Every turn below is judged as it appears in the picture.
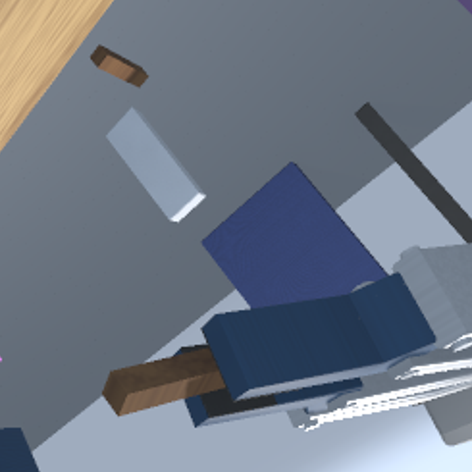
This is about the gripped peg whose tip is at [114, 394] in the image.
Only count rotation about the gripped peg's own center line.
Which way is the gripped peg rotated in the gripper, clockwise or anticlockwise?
anticlockwise
